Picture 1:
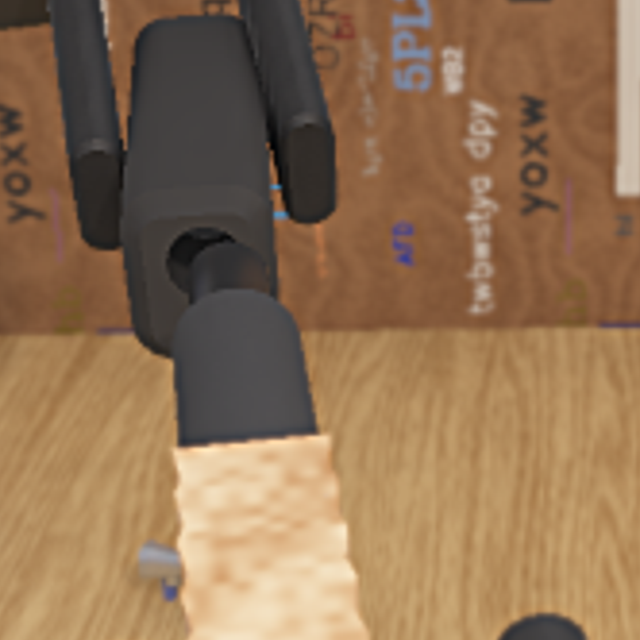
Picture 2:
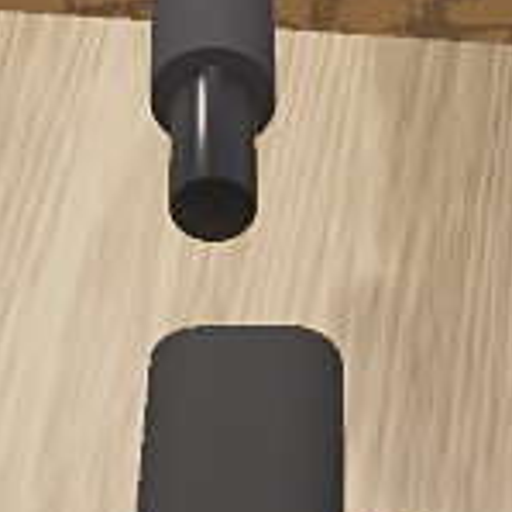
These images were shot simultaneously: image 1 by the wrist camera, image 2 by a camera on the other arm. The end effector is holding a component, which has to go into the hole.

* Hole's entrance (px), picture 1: [205, 263]
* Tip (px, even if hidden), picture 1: [228, 277]
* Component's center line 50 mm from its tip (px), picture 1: [259, 528]
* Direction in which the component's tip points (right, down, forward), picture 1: [-0.13, -0.54, 0.83]
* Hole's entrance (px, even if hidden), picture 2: [241, 371]
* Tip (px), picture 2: [213, 210]
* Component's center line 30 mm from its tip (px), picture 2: [213, 16]
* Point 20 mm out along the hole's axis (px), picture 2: [248, 223]
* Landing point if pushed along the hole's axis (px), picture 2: [205, 328]
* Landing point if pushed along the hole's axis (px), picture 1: [226, 216]
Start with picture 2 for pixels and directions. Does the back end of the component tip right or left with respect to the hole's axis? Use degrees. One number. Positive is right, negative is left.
-2
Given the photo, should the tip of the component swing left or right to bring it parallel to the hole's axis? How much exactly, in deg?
Left, 2 degrees
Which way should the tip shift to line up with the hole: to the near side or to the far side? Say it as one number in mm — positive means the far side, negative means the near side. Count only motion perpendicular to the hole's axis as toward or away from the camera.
5.2
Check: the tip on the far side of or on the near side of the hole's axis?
Near side
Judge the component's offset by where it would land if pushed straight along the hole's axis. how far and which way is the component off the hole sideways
3.4 mm left
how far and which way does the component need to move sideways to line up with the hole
3.4 mm right
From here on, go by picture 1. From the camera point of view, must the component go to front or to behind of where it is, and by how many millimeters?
To behind, 5.7 mm
